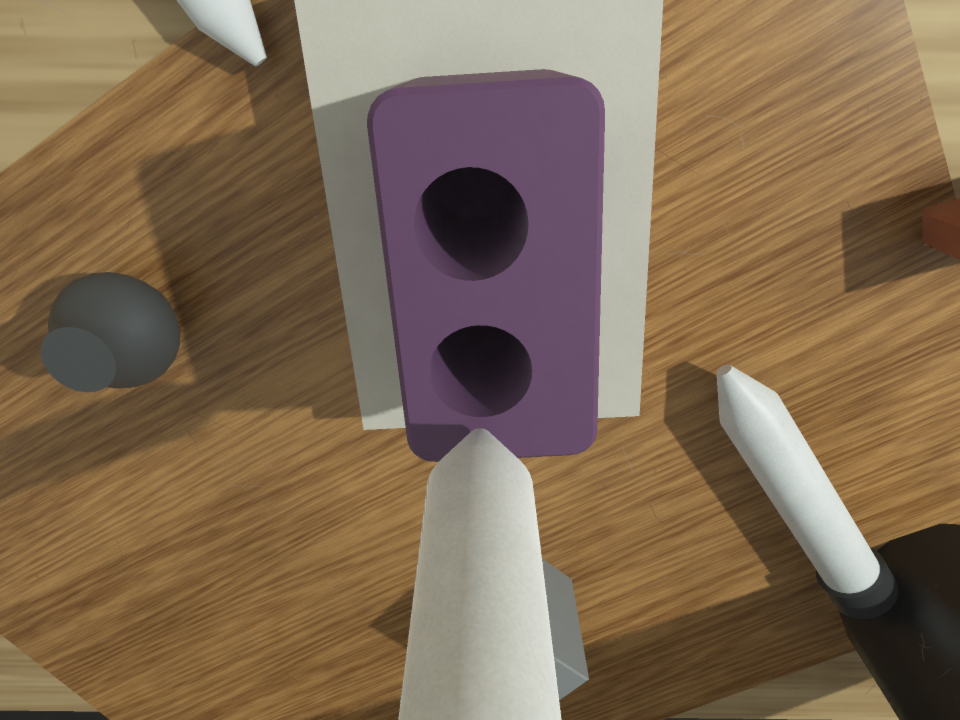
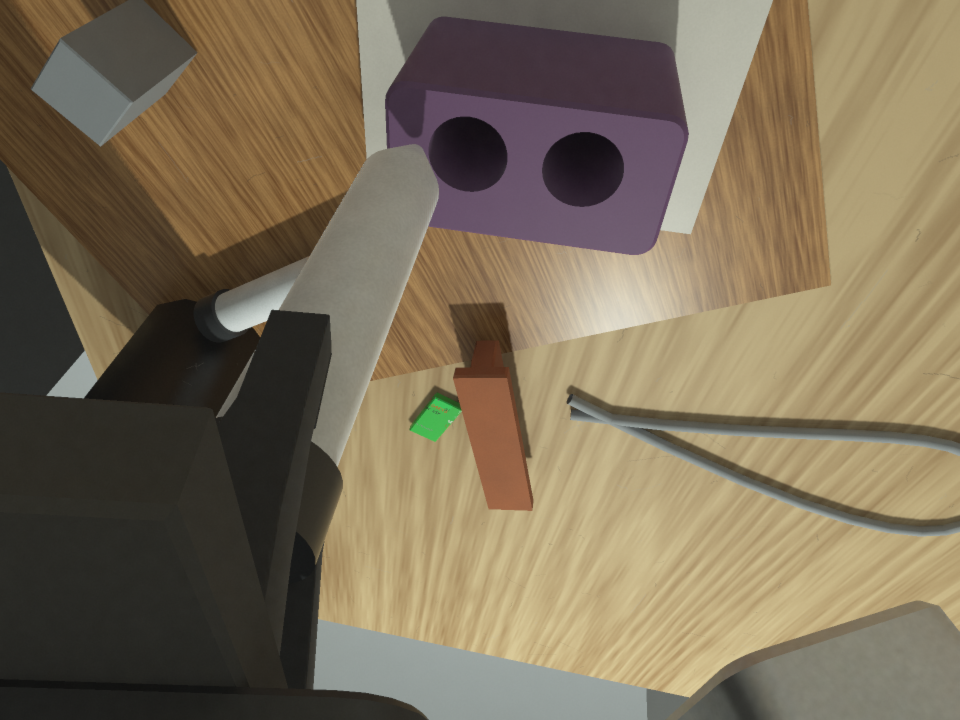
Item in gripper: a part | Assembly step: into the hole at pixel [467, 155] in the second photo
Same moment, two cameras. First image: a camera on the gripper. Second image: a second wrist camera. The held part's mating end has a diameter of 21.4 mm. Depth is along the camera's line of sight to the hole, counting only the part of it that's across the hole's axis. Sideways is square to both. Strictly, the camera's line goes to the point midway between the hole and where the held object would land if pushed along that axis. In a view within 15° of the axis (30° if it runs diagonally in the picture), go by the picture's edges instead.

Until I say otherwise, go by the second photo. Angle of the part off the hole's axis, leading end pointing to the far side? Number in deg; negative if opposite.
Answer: 0
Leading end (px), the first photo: (480, 438)
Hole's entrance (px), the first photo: (480, 372)
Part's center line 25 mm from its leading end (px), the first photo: (480, 508)
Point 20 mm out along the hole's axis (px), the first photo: (480, 418)
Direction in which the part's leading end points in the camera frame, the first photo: [0.00, -0.43, 0.90]
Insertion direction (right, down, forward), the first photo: [0.00, -0.43, 0.90]
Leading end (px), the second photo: (415, 152)
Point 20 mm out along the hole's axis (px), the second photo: (455, 190)
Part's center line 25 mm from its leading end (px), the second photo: (393, 198)
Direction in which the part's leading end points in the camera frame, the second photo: [0.15, -0.69, 0.71]
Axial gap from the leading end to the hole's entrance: 0.004 m
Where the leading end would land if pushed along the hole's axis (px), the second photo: (418, 145)
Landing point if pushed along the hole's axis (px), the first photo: (480, 428)
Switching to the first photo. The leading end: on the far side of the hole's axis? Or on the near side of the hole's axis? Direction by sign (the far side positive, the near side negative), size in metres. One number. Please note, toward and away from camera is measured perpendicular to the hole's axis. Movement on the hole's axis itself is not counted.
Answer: 0.015
